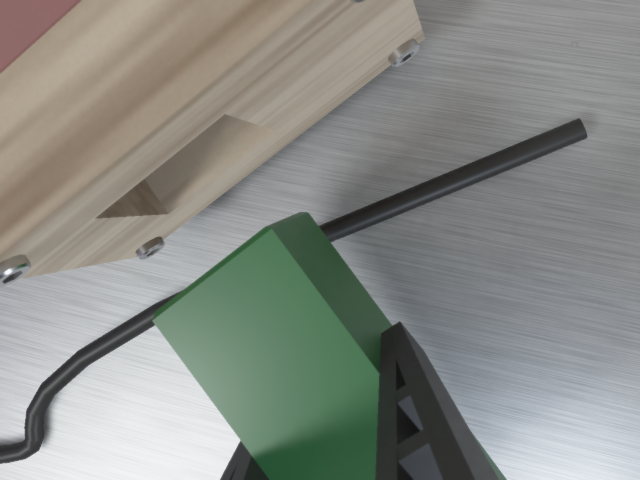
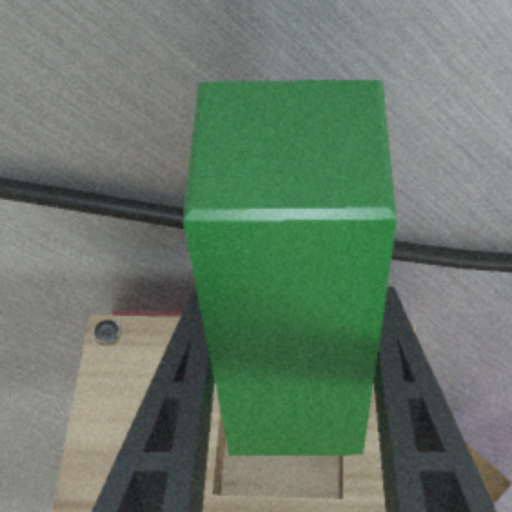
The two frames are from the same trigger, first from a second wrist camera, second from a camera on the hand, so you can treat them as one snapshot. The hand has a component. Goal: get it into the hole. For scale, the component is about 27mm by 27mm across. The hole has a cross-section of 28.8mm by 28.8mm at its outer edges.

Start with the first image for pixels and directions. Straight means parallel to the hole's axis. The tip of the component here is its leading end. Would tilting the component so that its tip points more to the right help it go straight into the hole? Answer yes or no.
yes

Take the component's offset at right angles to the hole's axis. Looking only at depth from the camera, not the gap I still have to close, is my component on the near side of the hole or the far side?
It's on the far side.

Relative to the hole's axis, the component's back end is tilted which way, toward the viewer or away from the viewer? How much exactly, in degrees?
Away, 3°

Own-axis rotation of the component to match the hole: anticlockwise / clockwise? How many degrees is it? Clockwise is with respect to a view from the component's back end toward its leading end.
Clockwise, 2°

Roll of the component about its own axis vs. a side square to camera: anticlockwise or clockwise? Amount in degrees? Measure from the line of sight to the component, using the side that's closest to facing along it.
Anticlockwise, 21°

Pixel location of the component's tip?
x=233, y=258

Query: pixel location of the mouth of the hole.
x=192, y=170

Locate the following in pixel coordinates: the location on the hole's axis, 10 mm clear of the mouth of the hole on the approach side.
x=223, y=215

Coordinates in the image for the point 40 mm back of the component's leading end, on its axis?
x=361, y=431

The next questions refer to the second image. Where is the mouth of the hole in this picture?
x=280, y=435

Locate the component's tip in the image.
x=296, y=398

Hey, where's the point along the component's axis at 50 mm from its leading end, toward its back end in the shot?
x=292, y=246

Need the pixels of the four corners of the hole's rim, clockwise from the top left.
x=222, y=377, x=342, y=381, x=342, y=499, x=212, y=495

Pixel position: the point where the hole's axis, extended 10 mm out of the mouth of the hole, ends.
x=279, y=418

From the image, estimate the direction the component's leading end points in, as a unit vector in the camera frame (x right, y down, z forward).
[0.01, 0.57, 0.82]

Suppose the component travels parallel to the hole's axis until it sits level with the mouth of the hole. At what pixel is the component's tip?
x=296, y=430

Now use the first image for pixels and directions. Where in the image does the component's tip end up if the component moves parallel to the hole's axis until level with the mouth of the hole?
x=181, y=182
